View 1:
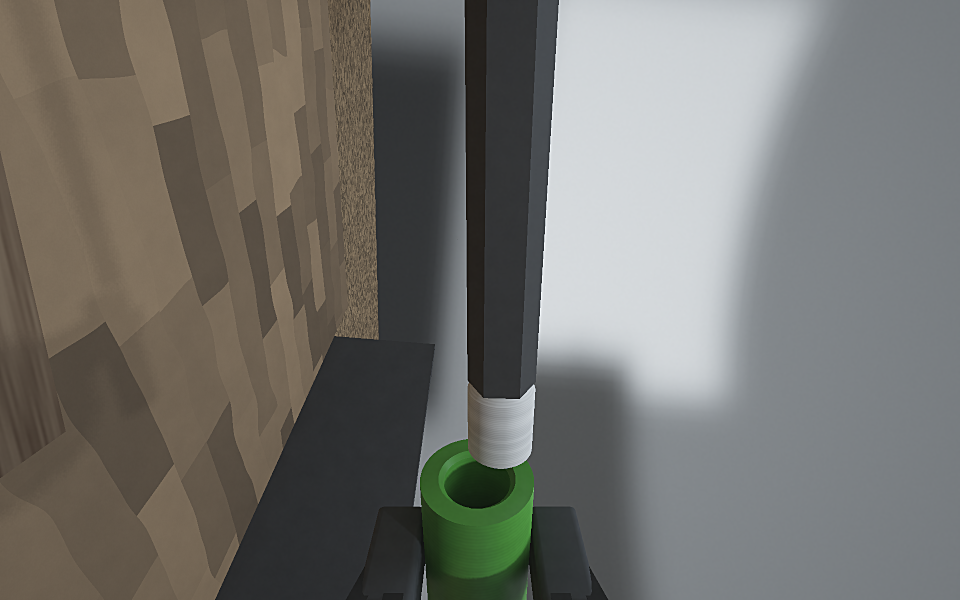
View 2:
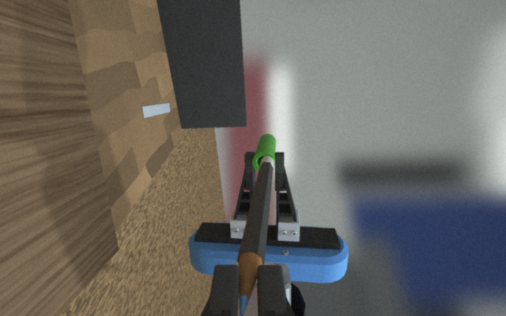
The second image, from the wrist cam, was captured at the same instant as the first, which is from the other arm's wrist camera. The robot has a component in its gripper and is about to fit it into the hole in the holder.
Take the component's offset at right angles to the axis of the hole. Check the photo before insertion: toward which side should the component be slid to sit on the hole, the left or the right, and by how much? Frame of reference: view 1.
The left, 3.2 mm

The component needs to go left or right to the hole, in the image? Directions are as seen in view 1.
Left

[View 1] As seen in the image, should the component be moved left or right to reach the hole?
Left

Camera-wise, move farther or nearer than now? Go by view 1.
Nearer

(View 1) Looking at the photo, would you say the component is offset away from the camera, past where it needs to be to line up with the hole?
Yes
